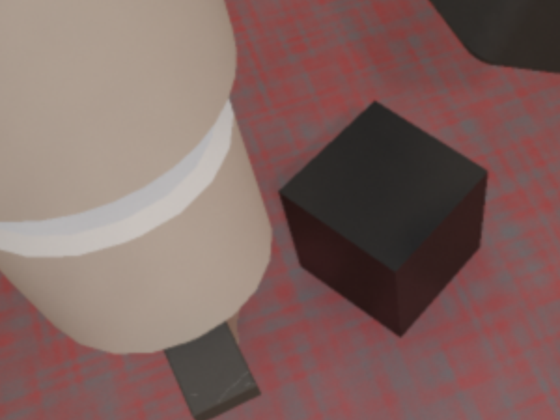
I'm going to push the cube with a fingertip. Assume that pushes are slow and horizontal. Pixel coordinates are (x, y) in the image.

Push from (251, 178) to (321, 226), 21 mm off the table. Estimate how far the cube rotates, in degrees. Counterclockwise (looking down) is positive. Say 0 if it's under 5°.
14
